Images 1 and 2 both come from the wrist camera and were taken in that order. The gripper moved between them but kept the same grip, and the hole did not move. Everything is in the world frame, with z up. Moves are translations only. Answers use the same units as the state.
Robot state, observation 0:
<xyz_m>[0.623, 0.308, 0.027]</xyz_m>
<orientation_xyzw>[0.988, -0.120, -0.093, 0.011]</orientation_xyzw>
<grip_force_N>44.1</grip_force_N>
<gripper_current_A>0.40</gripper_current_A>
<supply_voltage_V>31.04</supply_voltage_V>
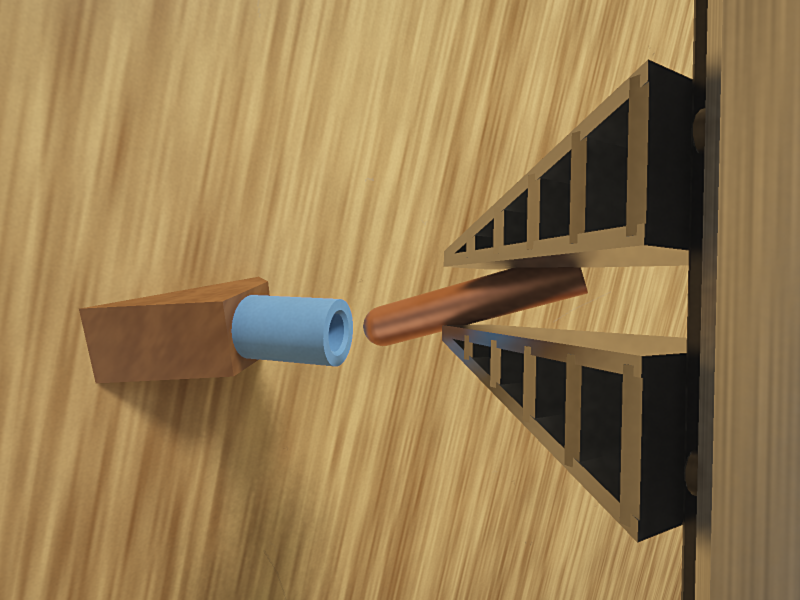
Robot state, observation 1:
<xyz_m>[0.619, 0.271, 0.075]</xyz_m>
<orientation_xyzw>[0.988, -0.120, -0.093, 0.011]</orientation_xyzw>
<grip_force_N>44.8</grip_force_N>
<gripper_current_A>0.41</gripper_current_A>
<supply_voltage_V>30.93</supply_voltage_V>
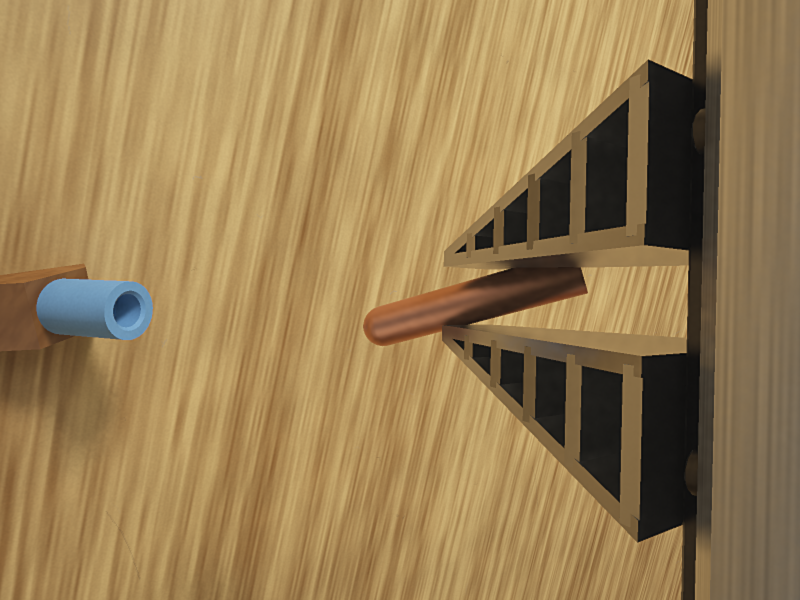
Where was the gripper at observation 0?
[0.623, 0.308, 0.027]
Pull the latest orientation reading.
[0.988, -0.120, -0.093, 0.011]
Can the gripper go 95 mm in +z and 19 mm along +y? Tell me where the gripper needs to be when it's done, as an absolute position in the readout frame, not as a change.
[0.619, 0.290, 0.170]
